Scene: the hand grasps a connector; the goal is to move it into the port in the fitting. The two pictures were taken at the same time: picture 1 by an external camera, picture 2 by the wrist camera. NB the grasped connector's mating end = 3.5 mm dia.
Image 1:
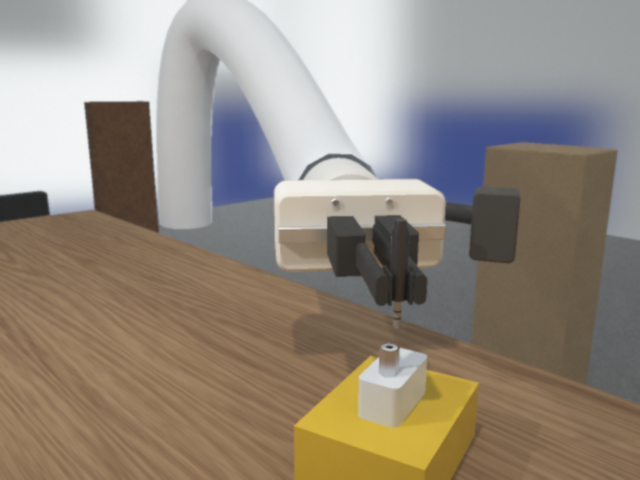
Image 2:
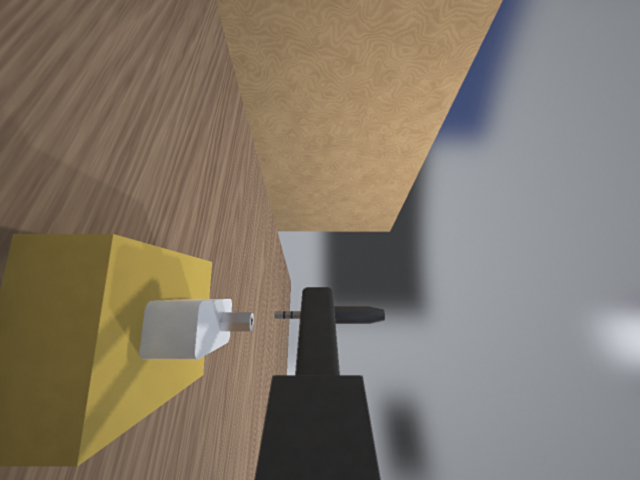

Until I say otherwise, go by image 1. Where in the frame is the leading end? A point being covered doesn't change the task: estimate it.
[396, 326]

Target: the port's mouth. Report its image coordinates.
[389, 347]

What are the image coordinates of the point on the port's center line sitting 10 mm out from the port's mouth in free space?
[390, 327]

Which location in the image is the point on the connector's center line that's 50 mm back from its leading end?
[400, 222]

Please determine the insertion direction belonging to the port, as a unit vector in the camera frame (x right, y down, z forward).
[0.00, 0.97, 0.25]

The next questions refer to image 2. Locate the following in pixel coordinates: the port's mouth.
[251, 321]

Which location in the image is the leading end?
[274, 315]

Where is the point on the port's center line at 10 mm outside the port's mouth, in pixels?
[272, 321]

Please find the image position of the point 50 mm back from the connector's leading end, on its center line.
[380, 315]

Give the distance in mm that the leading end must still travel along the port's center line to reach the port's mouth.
10.8 mm

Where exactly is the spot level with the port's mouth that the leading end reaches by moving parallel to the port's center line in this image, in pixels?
[251, 315]

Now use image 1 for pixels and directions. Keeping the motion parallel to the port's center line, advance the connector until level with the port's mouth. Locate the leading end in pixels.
[396, 348]

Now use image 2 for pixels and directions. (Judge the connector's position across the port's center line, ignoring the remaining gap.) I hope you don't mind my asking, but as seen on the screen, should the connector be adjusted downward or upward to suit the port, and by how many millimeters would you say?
Downward, 2.9 mm

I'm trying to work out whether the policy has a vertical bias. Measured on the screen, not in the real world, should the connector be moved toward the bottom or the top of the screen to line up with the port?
Bottom

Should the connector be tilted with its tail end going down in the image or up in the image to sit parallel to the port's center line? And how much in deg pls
0 deg

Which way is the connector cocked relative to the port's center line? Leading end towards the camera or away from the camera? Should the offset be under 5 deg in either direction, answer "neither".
neither
